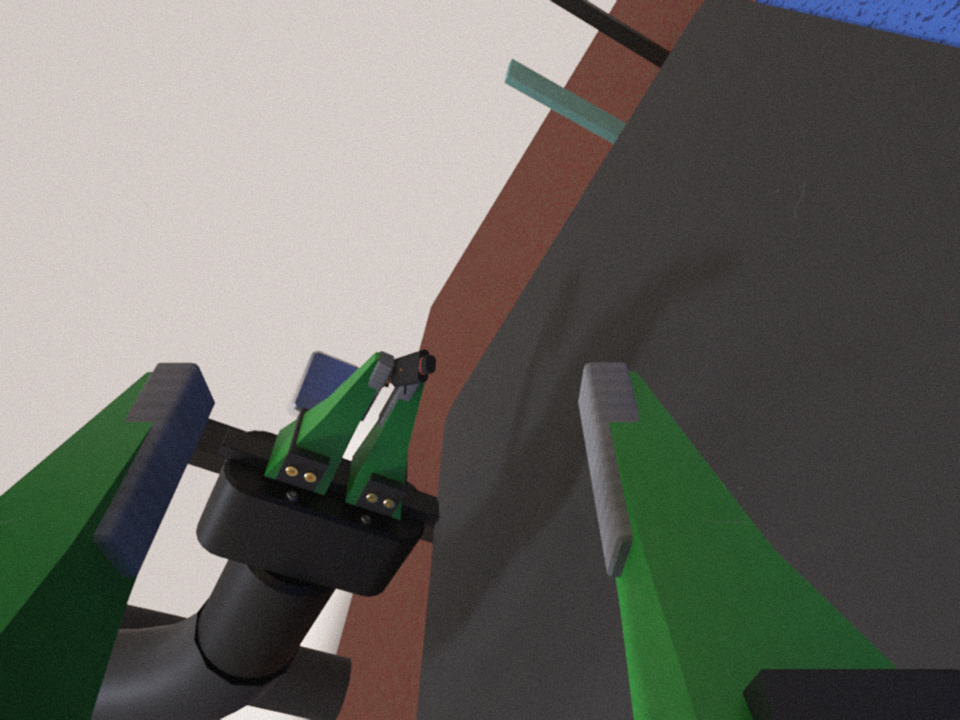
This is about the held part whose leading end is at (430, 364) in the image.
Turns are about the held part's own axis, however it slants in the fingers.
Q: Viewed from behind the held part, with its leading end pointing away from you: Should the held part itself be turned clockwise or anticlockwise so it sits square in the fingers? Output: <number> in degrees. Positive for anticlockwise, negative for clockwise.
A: 17
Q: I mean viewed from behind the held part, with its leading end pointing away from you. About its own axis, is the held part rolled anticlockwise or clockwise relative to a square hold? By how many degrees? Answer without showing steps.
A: clockwise, 17°
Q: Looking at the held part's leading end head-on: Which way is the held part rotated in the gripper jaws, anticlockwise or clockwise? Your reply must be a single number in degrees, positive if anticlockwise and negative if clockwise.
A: 17
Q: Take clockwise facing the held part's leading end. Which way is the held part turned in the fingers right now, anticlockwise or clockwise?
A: anticlockwise
